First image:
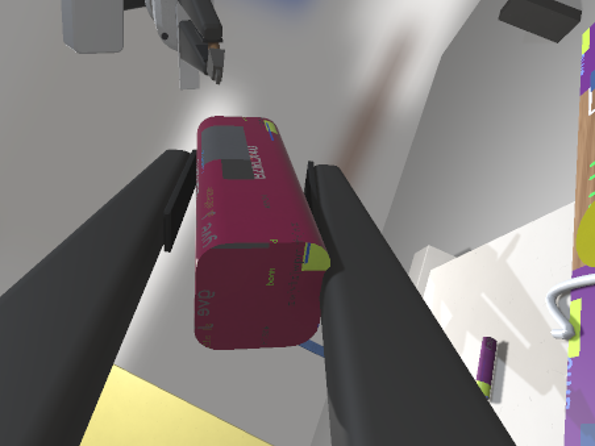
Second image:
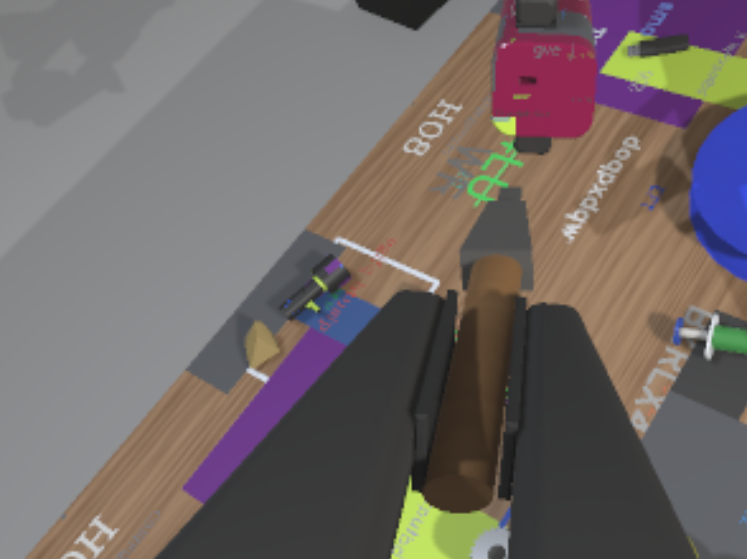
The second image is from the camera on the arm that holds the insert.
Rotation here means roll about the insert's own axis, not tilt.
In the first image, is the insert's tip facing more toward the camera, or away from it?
Toward
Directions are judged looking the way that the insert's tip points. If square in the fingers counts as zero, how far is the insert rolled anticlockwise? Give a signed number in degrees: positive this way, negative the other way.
7
